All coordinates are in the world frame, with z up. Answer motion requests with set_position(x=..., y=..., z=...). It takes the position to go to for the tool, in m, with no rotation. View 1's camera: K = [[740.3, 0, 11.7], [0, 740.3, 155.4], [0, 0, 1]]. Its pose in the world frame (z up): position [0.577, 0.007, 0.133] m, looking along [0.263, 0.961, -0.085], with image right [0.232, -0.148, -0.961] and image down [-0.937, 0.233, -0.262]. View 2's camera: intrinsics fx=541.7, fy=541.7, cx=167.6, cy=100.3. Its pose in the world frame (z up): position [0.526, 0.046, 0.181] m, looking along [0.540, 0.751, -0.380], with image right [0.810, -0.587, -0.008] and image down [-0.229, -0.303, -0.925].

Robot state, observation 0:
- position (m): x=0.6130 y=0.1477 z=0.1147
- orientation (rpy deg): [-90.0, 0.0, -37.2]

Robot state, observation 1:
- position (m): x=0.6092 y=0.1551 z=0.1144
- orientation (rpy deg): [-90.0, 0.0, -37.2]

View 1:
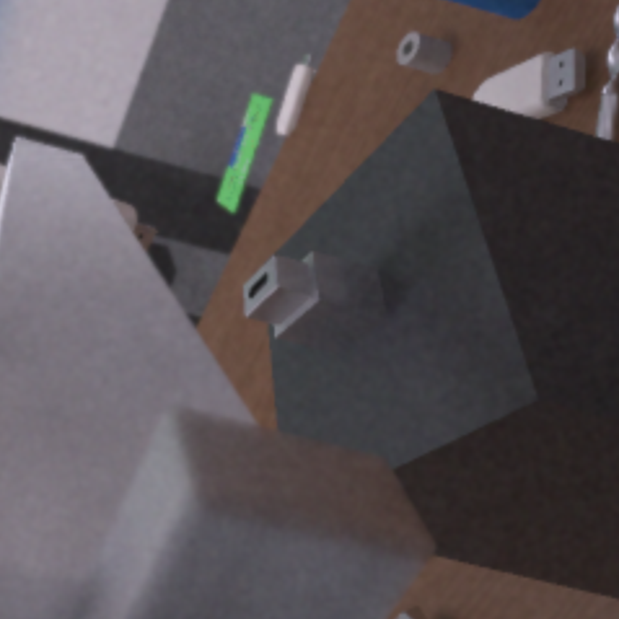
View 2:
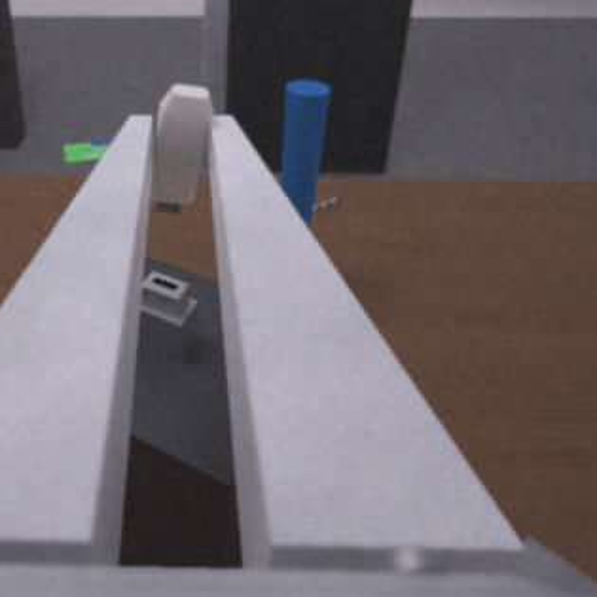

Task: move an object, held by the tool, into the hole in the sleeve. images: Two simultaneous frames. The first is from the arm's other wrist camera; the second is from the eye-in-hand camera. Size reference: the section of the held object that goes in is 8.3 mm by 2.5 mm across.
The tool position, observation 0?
x=0.6130 y=0.1477 z=0.1147
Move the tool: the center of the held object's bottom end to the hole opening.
set_position(x=0.6060, y=0.1522, z=0.0895)
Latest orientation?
[-90.0, 0.0, -37.2]
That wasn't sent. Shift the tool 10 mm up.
set_position(x=0.6092, y=0.1551, z=0.1244)
